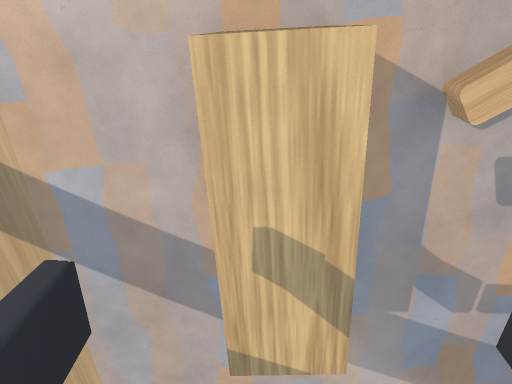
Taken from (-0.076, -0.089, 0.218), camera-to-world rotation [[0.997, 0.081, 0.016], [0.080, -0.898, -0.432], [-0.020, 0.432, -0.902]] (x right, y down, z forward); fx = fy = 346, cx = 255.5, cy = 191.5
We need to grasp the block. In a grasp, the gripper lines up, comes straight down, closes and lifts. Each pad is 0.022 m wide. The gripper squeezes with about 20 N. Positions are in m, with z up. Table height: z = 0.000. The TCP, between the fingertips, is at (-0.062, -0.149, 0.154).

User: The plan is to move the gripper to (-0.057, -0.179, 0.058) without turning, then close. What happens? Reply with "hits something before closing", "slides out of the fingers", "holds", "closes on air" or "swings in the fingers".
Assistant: holds

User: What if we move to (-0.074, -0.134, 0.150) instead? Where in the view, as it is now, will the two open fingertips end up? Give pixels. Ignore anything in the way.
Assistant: (32, 234) and (473, 248)

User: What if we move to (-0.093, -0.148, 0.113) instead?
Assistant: (51, 204) and (348, 214)
